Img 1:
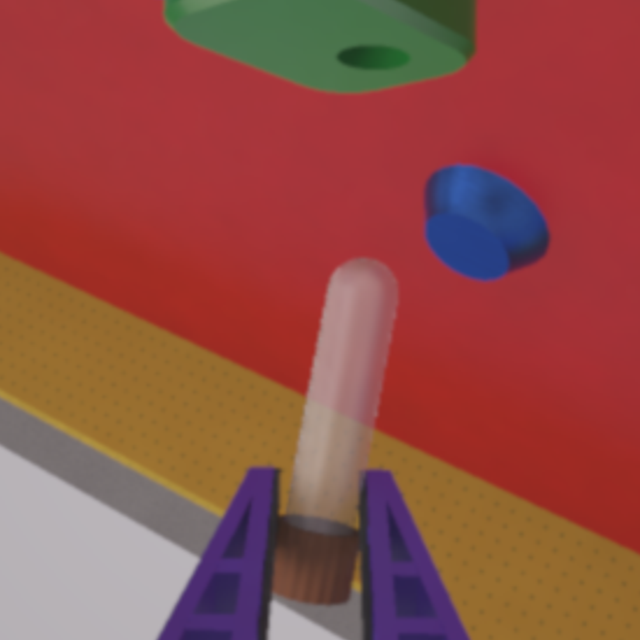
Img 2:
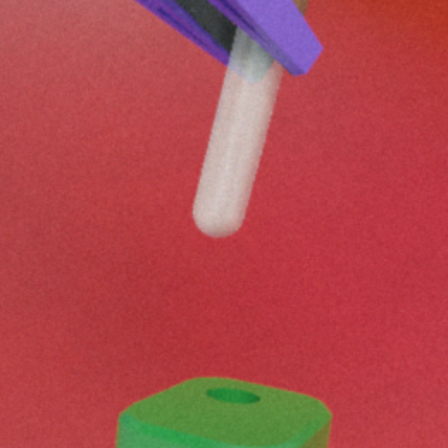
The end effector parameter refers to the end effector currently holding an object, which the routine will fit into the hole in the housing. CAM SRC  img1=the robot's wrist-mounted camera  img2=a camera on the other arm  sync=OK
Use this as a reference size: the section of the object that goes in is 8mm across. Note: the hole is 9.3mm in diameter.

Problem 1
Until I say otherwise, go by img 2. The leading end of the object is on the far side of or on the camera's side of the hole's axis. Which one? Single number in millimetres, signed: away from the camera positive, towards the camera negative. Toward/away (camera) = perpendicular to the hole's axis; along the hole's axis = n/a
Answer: -3.5

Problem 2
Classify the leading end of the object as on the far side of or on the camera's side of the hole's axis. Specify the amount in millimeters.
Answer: Camera's side, 3.5 mm

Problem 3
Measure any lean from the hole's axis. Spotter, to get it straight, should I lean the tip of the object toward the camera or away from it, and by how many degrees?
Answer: Toward the camera, 6°

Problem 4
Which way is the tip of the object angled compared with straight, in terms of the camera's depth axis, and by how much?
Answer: Away from the camera, 6°

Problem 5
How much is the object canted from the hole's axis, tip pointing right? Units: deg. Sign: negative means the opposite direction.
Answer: -8

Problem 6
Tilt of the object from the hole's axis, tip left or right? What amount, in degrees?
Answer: Left, 8°
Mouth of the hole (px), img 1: [373, 58]
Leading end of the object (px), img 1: [369, 259]
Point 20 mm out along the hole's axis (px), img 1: [369, 215]
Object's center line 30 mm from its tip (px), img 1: [321, 515]
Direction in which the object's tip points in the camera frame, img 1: [0.19, -0.98, 0.02]
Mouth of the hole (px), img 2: [233, 395]
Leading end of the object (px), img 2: [212, 235]
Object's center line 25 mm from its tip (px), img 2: [254, 74]
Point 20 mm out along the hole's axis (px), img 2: [247, 278]
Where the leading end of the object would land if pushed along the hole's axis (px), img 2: [194, 396]
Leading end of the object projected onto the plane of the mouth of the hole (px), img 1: [375, 37]

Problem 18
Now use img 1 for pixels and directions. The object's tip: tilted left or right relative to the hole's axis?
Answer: Right
